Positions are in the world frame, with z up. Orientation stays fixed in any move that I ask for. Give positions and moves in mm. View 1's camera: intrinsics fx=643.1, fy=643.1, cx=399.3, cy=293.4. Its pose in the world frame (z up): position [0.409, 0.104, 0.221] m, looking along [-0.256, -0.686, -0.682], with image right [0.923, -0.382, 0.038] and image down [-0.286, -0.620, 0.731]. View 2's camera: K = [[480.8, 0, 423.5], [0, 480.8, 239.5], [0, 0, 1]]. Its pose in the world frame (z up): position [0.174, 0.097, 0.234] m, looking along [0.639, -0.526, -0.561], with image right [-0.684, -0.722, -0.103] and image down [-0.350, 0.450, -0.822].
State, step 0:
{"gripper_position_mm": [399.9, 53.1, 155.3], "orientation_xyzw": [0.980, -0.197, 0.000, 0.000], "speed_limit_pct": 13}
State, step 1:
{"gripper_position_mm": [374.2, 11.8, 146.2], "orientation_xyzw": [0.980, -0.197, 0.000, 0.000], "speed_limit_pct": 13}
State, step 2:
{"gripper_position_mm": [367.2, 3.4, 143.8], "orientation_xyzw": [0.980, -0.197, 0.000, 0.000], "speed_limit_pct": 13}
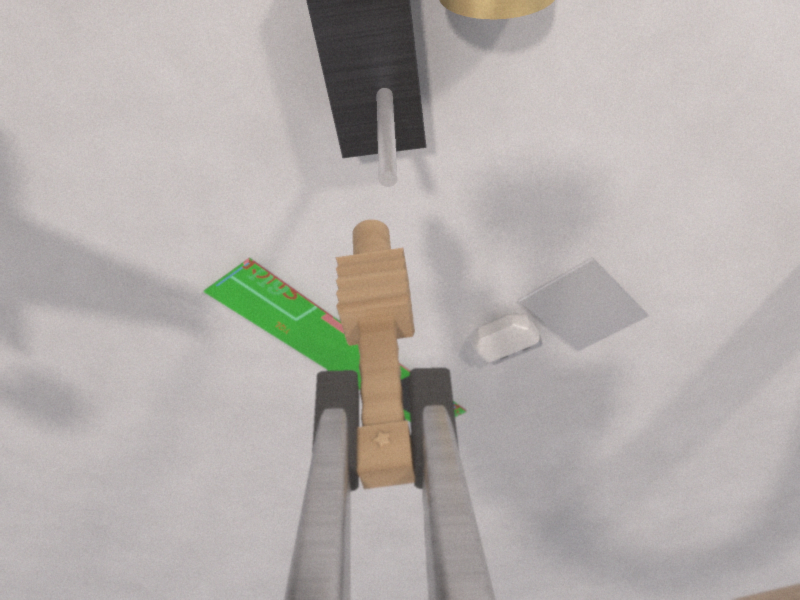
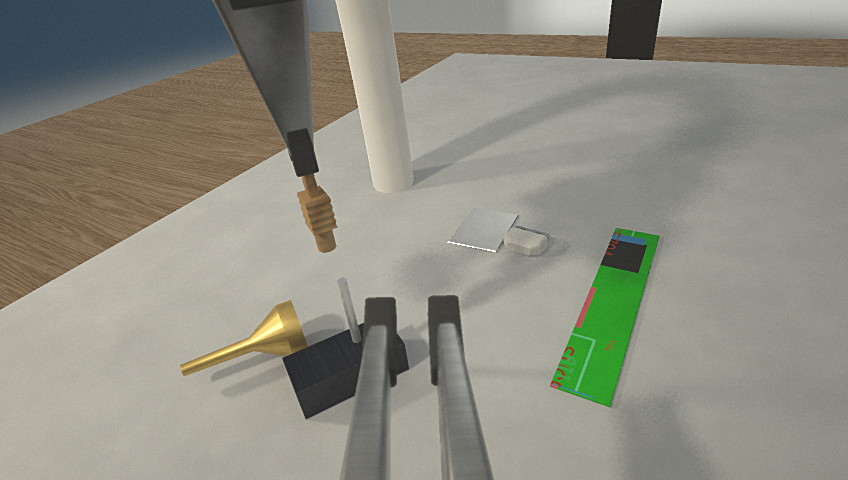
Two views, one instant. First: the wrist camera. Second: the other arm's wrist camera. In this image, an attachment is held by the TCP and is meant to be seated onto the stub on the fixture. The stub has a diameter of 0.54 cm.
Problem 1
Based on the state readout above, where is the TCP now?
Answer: [367.2, 3.4, 143.8]
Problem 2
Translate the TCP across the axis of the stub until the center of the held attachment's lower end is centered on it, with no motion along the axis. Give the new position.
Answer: [370.6, -1.6, 143.8]
